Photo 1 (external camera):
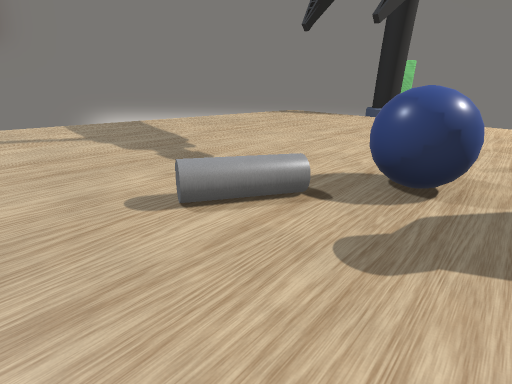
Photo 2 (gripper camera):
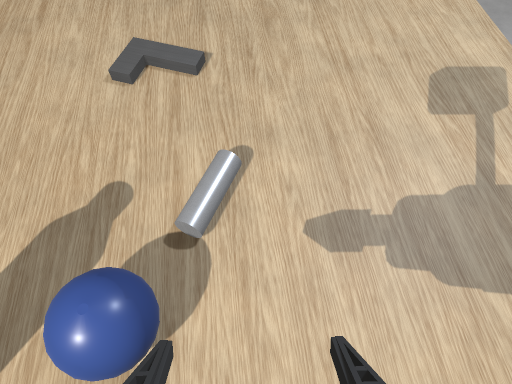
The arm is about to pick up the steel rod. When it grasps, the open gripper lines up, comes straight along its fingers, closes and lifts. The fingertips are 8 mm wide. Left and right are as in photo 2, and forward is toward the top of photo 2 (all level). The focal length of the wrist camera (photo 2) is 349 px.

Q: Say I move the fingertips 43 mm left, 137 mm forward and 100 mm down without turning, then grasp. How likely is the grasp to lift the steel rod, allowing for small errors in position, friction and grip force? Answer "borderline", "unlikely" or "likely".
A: borderline

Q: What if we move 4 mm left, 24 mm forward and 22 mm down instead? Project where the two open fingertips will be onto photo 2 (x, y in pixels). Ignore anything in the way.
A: (179, 303) and (309, 301)

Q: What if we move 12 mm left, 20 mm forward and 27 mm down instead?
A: (165, 313) and (294, 310)

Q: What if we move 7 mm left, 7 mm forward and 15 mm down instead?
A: (166, 336) and (308, 333)

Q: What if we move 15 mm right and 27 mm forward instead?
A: (212, 285) and (356, 282)

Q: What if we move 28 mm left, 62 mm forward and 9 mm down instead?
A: (137, 226) and (262, 224)

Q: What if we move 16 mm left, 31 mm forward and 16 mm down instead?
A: (155, 286) and (286, 284)

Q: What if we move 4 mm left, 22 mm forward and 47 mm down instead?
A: (185, 318) and (303, 315)
